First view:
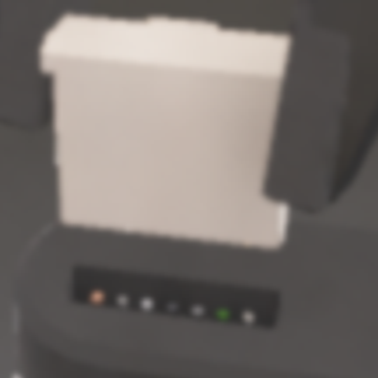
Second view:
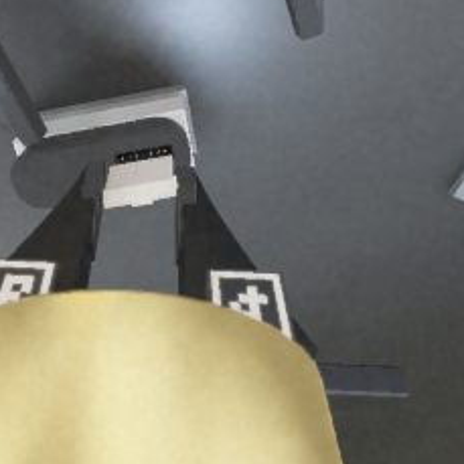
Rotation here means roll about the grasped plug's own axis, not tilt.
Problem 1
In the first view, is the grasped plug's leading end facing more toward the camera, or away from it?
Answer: Away

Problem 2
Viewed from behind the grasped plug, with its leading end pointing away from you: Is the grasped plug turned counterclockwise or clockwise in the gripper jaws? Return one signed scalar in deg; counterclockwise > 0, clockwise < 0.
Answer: 14

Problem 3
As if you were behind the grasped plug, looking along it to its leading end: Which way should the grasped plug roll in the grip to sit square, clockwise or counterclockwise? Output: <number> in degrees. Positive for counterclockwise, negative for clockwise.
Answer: -14

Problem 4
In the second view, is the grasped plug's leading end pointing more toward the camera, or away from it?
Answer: Away

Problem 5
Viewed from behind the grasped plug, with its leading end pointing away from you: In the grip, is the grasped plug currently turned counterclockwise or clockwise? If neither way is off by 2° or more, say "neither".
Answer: Counterclockwise
